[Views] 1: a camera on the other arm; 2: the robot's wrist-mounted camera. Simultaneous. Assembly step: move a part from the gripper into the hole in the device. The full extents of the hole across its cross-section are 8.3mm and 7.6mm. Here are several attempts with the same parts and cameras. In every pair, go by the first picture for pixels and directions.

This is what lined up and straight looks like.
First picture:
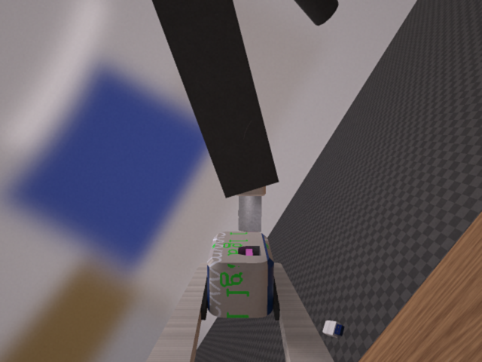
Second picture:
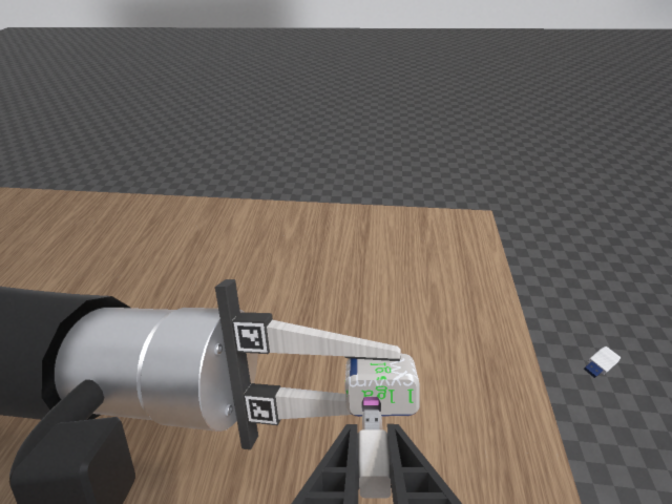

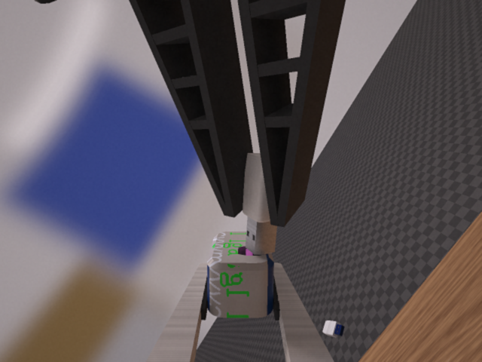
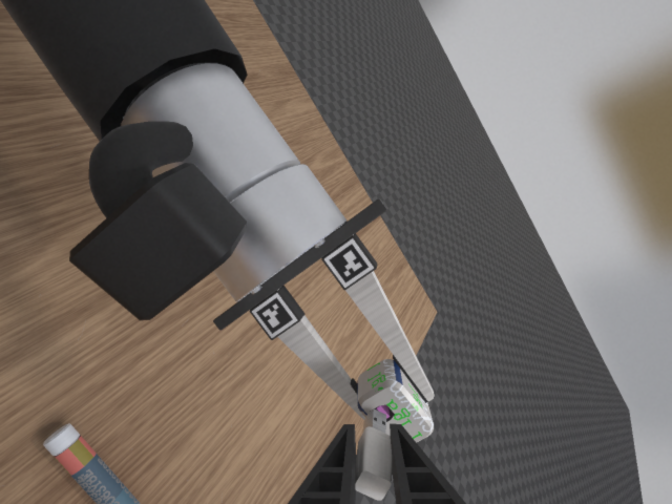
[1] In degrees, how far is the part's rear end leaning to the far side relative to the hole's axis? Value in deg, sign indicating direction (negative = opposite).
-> -4
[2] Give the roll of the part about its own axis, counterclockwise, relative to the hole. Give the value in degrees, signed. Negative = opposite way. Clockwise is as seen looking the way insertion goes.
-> 31
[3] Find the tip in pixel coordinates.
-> (258, 249)
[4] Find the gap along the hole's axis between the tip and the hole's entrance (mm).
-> 0.5

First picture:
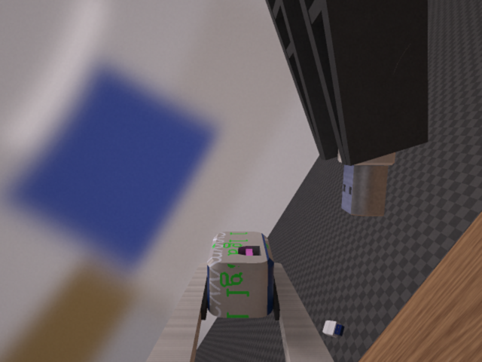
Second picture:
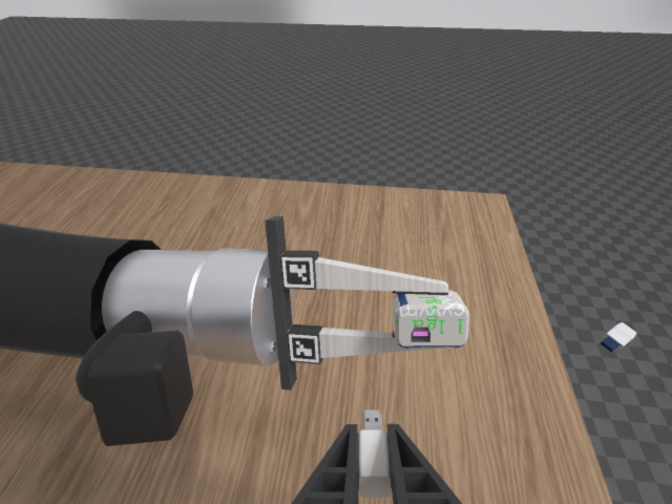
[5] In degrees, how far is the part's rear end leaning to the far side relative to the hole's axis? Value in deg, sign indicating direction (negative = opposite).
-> 0
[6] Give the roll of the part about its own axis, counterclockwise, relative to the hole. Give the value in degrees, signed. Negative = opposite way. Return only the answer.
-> 1
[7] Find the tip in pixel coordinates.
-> (360, 211)
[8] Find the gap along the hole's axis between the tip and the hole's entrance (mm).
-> 19.7

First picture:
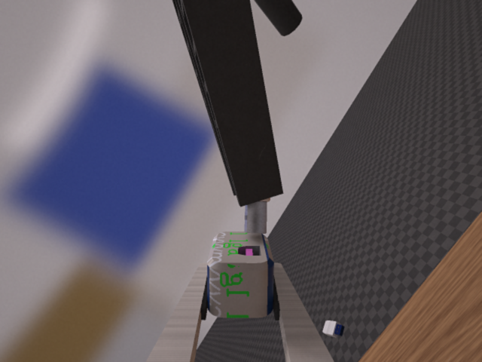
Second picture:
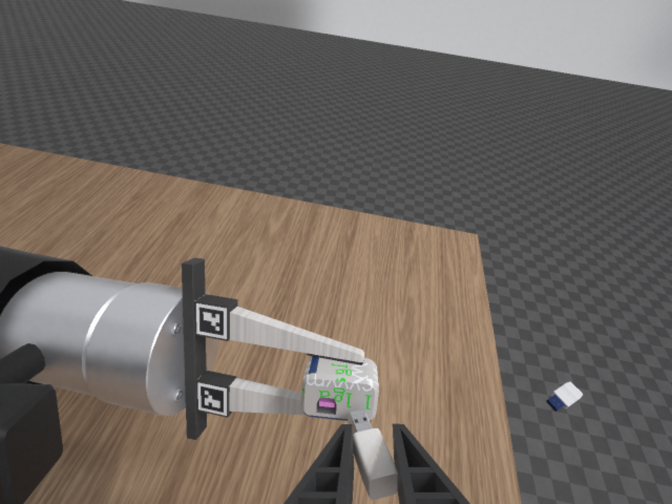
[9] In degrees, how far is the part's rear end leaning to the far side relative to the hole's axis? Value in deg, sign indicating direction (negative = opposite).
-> 17
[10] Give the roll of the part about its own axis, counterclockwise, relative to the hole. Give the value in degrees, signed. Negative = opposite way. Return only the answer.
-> 8
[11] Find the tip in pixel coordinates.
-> (254, 232)
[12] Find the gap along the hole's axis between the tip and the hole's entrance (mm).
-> 1.7

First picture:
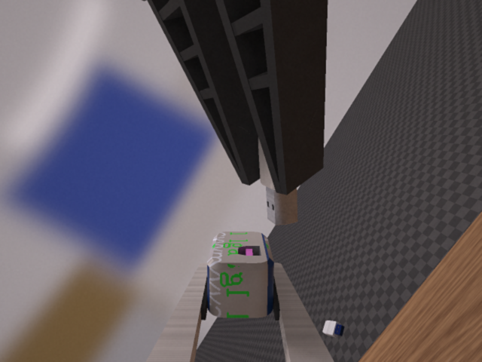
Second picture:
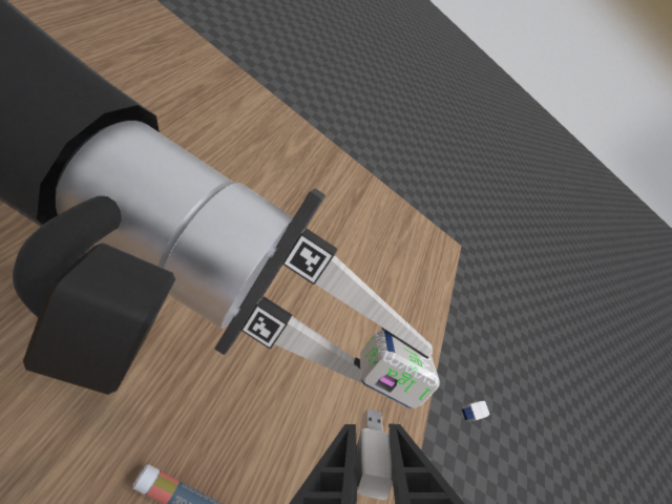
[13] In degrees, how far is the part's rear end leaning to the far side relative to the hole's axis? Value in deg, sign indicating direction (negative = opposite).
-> -5
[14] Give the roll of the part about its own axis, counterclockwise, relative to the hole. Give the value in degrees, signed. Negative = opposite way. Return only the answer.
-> 20
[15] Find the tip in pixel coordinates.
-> (281, 220)
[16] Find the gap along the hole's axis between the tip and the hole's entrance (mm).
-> 11.2
